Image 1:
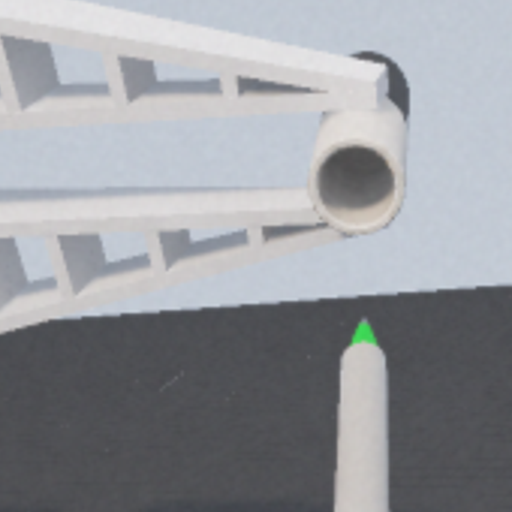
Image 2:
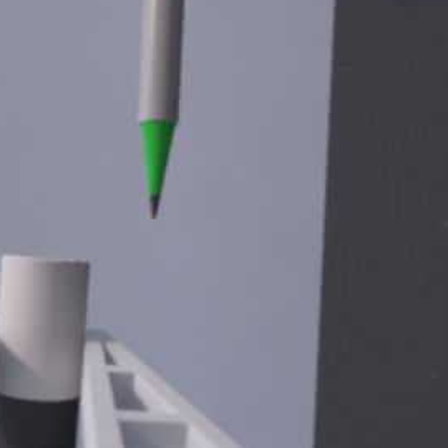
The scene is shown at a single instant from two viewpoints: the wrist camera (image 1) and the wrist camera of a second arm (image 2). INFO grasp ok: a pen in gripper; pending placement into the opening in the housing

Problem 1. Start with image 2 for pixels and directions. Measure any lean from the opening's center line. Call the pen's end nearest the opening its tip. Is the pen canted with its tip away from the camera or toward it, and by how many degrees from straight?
Tip toward the camera, 2°
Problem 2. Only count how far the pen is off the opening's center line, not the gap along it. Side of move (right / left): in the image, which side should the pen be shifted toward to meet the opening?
Left
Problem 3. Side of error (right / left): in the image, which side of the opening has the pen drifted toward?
Right
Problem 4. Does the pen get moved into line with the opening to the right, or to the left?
left
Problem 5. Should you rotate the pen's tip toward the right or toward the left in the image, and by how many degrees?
Toward the left, 2°
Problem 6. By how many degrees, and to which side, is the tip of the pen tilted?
2° to the right
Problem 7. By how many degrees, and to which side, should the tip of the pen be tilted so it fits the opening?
2° to the left
